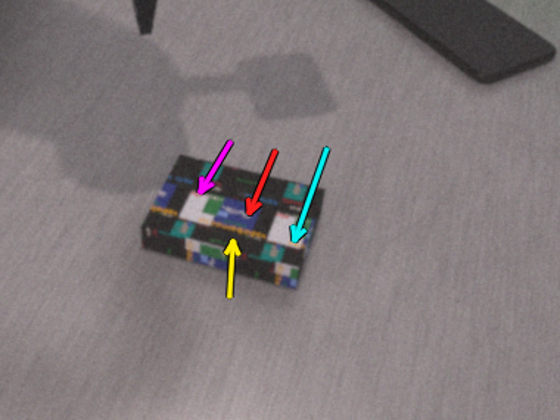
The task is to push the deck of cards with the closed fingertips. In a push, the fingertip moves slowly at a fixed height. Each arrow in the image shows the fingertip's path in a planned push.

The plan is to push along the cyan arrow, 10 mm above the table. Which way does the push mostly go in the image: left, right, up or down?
down

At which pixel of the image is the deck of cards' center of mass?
[234, 218]

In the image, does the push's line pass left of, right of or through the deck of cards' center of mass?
Right of it

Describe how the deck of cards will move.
It slides, and turns clockwise by about 40° (seen from above).
